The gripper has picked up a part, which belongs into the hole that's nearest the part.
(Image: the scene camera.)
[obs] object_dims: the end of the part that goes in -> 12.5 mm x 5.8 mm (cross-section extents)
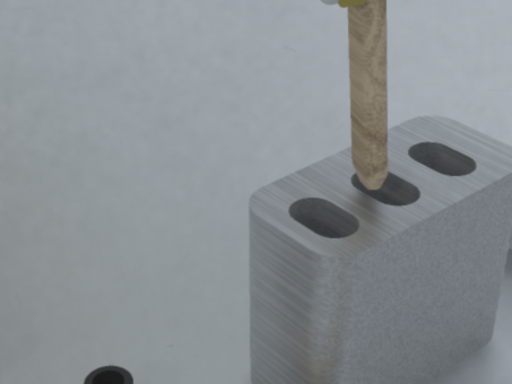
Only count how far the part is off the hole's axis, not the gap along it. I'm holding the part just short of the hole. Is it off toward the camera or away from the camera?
It's off toward the camera.

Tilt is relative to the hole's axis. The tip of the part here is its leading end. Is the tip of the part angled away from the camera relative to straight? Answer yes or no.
no

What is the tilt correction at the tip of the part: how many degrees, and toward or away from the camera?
4° away from the camera

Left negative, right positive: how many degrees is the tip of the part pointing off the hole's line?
5°

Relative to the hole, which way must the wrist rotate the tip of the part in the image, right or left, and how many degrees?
Left, 5 degrees

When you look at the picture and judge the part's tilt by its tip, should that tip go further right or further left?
The tip should go further left.

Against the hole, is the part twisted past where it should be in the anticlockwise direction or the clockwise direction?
clockwise

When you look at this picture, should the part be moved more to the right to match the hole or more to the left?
right
